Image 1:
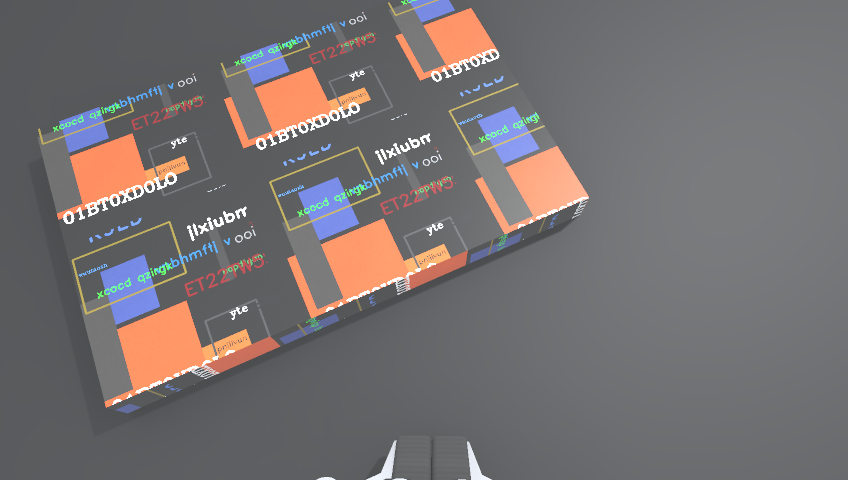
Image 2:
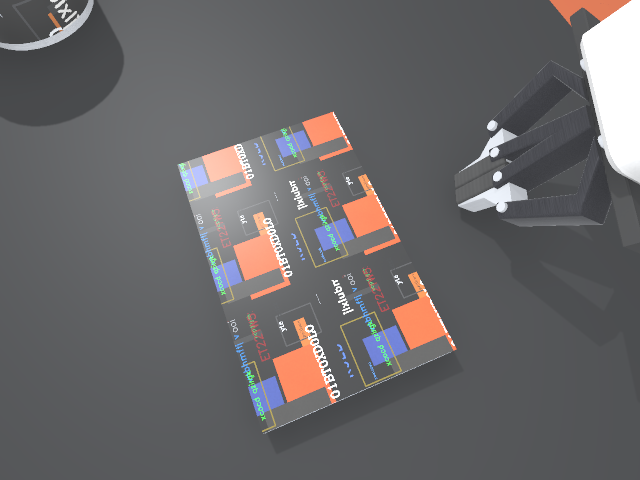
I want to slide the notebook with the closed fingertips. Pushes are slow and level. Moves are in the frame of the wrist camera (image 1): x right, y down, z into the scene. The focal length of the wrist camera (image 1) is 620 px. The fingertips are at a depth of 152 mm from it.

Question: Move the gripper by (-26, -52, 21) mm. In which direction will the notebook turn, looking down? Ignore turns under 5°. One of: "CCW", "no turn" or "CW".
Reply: no turn
